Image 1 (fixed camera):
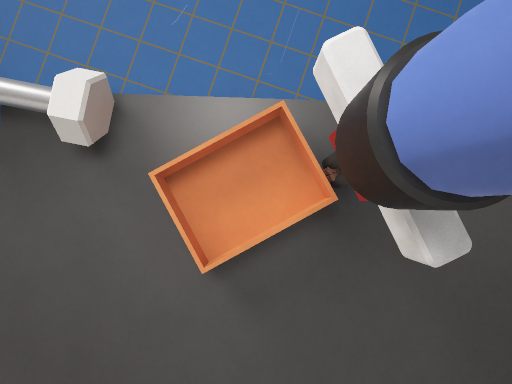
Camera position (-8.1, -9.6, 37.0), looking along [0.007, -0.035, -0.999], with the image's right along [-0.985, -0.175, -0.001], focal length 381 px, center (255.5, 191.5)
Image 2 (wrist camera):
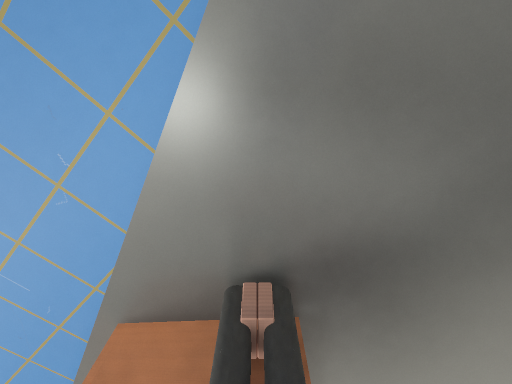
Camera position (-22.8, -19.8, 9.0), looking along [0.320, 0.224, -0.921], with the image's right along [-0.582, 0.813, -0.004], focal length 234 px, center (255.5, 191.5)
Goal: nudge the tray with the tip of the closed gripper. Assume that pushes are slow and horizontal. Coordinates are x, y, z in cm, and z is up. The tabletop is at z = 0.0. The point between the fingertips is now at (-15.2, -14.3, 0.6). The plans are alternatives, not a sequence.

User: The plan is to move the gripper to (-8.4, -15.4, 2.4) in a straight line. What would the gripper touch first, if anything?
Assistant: The tray

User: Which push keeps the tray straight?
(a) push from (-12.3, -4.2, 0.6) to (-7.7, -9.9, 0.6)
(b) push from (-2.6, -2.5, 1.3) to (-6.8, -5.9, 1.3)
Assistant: (a)

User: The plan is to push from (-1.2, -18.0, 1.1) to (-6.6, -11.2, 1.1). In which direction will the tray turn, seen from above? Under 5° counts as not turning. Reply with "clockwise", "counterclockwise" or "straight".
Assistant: straight

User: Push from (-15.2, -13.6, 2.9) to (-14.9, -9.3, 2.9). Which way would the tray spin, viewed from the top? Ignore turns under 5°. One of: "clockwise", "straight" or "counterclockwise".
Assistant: clockwise
